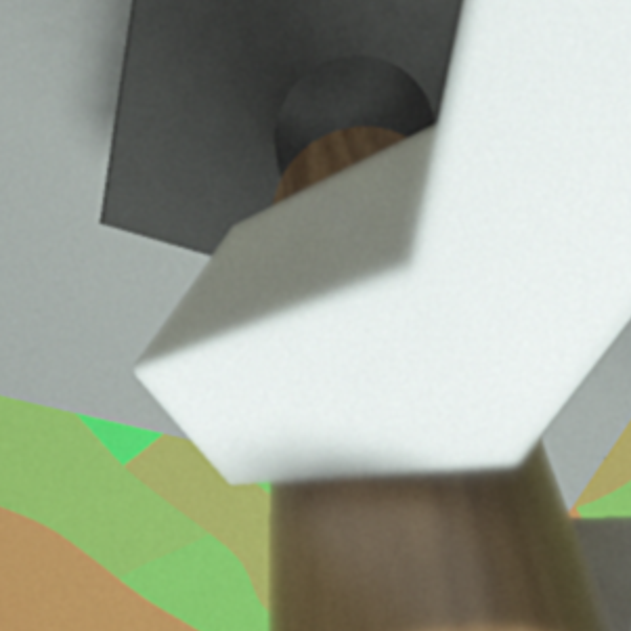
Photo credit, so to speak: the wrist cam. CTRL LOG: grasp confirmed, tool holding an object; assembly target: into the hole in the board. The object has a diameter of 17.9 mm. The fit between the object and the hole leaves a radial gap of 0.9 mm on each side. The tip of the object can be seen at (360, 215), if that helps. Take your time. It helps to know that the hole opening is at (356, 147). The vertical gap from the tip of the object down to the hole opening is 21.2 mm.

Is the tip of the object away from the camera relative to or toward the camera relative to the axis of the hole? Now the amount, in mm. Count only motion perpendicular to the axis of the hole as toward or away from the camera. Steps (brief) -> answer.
Tip at (360, 215), hole at (356, 147)
Gap along the axis ≈ 21.2 mm
Pushed straight in, it lands at (348, 143)
Its miss has a component of 5.4 px toward the camera
Scale that way ≈ 8.75 px/mm
Offset = 5.4 / 8.75 = 0.6 mm
Final answer: toward, 0.6 mm
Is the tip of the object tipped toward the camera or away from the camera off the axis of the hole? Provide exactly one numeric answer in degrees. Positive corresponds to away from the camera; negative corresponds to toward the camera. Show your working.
If it were straight, the object would be seen about 23° from end-on
It's seen about 23° from end-on
Its tail end leans 23 - 23 = 0°
Final answer: 0
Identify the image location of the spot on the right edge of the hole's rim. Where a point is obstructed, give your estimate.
(437, 129)
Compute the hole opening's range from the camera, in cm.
11.3 cm
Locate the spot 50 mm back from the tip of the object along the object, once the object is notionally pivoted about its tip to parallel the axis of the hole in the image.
(418, 557)
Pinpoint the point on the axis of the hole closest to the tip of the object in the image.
(369, 220)
